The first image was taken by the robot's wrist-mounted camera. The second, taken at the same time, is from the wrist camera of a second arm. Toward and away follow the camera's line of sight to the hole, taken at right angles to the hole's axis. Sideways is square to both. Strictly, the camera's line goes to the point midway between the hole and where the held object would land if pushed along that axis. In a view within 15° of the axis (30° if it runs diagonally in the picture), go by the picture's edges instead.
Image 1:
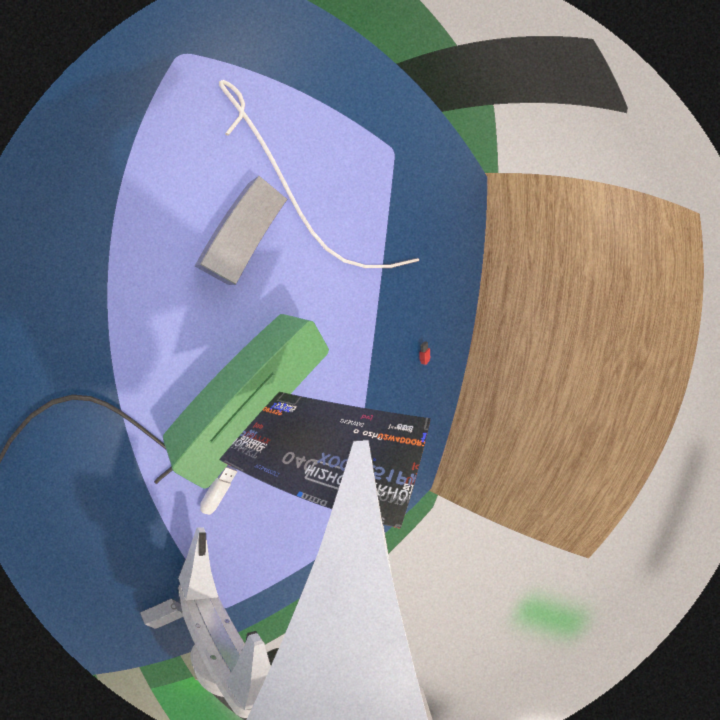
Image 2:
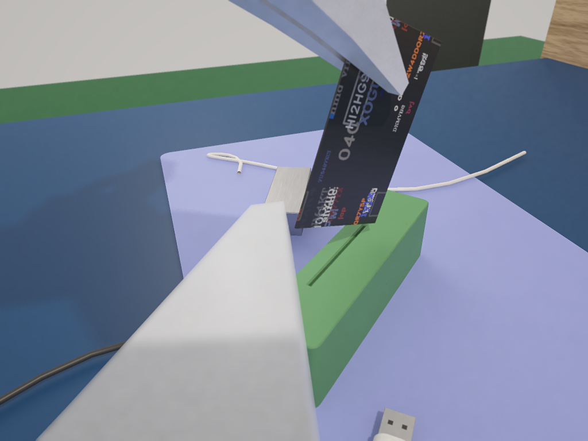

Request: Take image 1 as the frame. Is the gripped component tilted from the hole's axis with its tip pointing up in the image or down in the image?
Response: Down

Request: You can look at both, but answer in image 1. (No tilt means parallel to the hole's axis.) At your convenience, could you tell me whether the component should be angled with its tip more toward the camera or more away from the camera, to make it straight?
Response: Away

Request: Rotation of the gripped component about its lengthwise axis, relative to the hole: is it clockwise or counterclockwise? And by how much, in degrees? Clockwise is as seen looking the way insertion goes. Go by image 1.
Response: Clockwise, 17°

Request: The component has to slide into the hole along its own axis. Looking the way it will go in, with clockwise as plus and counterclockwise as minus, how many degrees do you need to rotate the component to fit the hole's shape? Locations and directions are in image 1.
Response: -17°

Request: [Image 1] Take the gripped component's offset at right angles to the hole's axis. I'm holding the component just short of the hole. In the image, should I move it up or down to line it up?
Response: up

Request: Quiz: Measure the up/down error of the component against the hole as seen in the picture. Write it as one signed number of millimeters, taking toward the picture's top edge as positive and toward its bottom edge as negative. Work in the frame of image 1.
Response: -2.1 mm
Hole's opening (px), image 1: [241, 407]
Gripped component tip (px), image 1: [251, 422]
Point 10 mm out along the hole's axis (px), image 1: [248, 415]
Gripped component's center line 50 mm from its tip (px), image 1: [335, 448]
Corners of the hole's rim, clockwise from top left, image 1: [271, 374], [272, 376], [213, 441], [211, 440]
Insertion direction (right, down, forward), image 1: [-0.74, -0.26, 0.63]
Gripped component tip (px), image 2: [338, 225]
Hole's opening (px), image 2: [339, 252]
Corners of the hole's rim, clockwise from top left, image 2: [362, 225], [365, 226], [311, 284], [309, 282]
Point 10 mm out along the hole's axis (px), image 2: [340, 234]
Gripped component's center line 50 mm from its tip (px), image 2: [375, 116]
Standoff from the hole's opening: 16.1 mm
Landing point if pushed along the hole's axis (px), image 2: [337, 254]
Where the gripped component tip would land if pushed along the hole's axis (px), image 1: [239, 410]

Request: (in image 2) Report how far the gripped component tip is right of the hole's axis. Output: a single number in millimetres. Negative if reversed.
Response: -1.0
